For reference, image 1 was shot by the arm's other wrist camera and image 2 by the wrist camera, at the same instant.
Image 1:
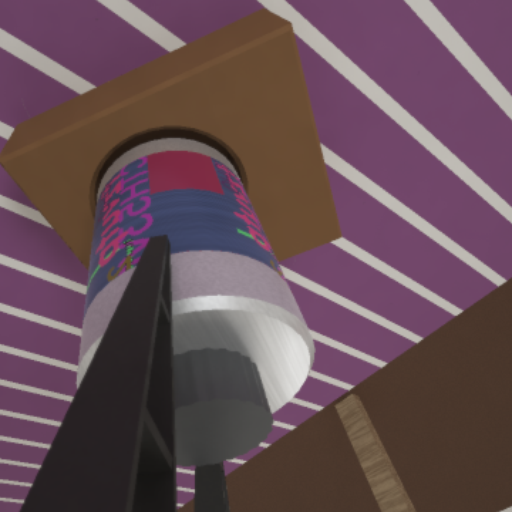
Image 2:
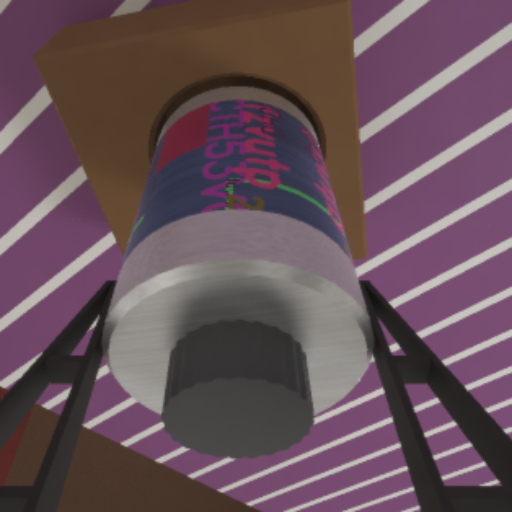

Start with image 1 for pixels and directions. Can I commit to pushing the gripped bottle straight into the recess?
Yes. It's lined up and straight, so push it straight in.
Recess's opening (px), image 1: (170, 200)
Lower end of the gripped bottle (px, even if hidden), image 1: (170, 201)
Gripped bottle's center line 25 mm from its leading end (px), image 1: (176, 239)
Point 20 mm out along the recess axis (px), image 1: (175, 229)
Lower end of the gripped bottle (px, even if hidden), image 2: (237, 157)
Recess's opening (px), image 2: (237, 155)
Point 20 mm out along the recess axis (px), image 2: (237, 187)
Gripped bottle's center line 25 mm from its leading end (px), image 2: (237, 199)
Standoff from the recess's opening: 0.0015 m
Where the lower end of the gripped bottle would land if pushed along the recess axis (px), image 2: (237, 155)
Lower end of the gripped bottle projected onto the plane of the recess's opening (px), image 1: (170, 199)
